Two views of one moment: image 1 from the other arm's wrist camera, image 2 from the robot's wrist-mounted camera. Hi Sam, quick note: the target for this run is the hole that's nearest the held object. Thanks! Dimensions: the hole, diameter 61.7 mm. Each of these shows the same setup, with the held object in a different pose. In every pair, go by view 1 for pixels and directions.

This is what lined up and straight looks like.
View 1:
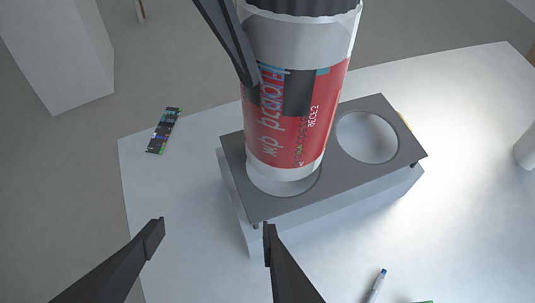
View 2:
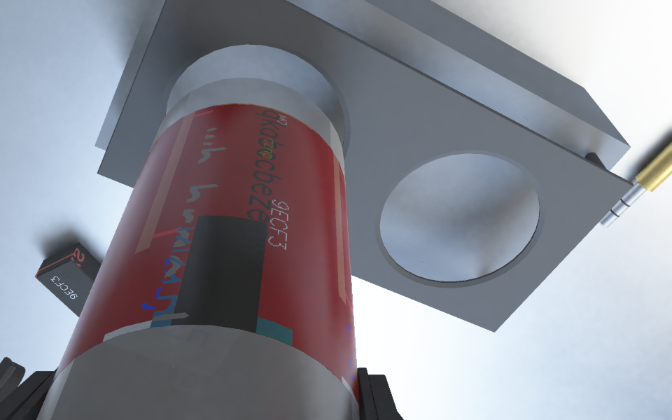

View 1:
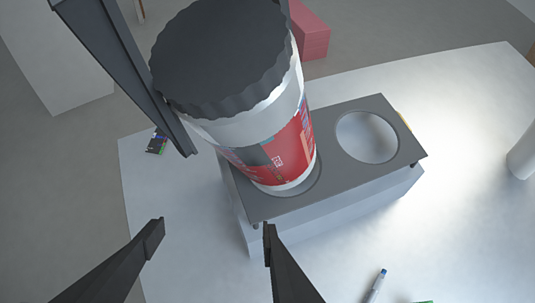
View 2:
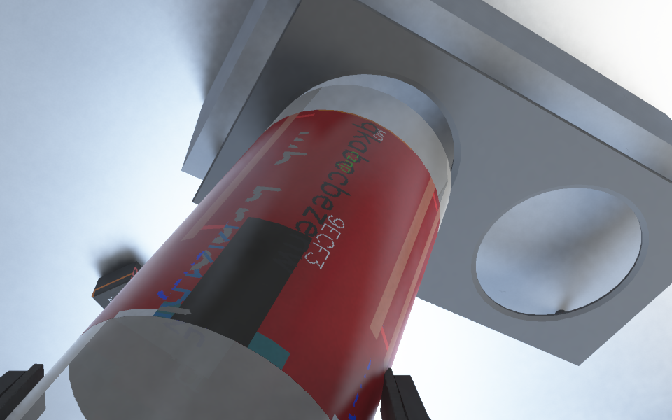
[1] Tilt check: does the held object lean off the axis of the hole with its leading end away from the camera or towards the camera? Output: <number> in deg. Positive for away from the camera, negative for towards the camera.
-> 17
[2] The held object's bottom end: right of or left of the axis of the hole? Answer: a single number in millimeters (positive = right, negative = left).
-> -4.0
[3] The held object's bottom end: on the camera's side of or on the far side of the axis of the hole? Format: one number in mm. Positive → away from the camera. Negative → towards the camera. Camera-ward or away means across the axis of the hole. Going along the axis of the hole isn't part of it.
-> 0.5
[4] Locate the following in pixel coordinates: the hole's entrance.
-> [283, 162]

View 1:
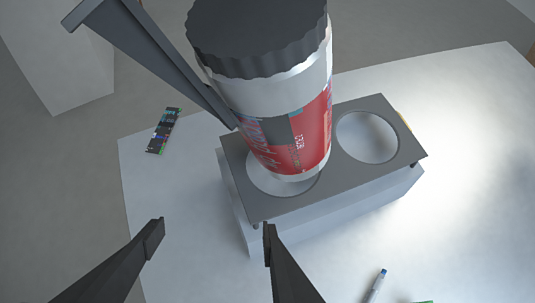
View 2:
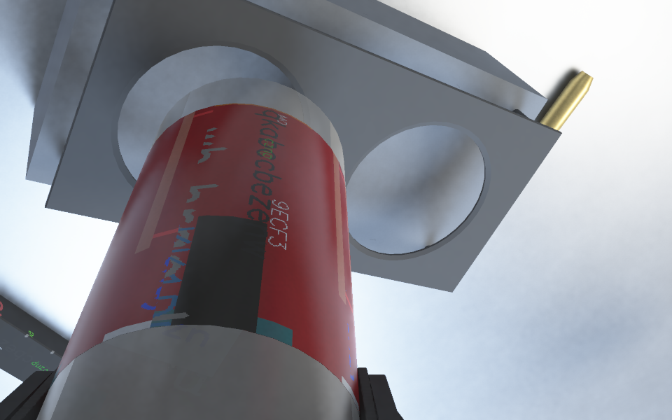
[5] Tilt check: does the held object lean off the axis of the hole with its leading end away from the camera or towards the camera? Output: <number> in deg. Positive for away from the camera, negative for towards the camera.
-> 13
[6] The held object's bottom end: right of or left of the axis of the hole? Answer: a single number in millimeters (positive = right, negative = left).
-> 6.5
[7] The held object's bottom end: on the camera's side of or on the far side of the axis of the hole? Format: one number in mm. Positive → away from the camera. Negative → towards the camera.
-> 5.8
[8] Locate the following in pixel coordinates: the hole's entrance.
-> [283, 162]

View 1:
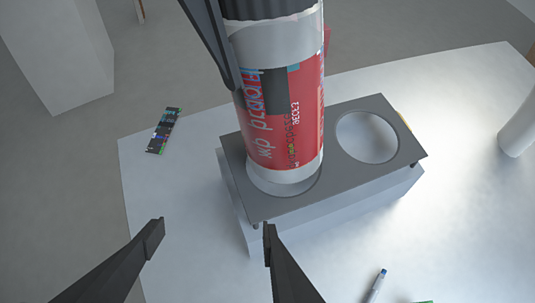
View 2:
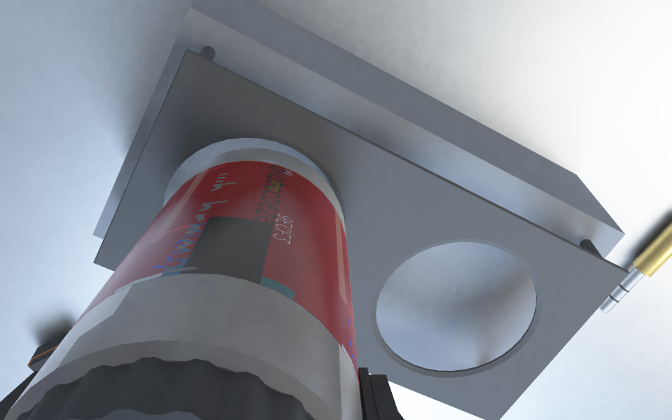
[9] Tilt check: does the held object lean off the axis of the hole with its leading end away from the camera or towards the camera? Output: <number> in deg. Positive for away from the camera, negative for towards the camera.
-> -6
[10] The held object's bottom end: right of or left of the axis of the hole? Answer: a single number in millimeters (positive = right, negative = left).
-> 1.6
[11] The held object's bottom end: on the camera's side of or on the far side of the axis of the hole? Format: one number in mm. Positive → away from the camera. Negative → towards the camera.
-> 2.2
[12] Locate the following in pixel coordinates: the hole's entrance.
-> [283, 162]

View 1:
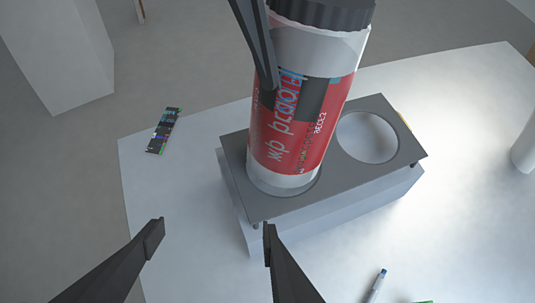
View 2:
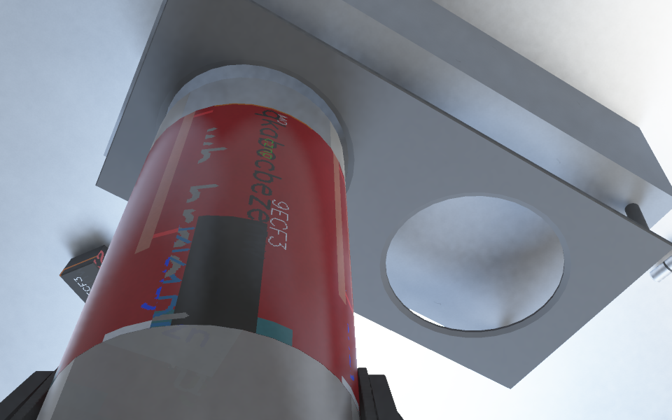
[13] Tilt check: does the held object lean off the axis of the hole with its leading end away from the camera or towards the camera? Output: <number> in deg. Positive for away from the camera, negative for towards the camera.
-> -7
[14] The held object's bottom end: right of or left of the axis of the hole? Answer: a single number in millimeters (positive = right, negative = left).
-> -0.3
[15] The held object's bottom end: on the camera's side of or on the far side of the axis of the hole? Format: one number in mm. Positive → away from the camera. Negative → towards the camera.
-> 0.2
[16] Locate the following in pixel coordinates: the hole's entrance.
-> [283, 162]
